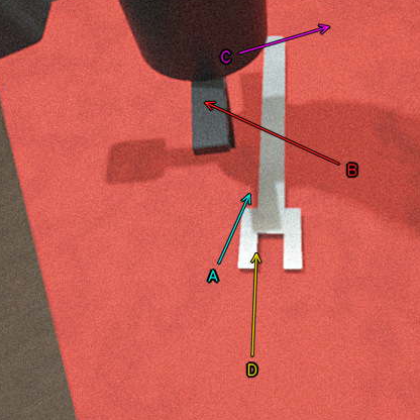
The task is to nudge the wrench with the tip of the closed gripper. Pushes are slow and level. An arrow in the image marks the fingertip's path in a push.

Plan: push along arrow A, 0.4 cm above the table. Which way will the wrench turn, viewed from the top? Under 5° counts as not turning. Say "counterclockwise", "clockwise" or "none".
none
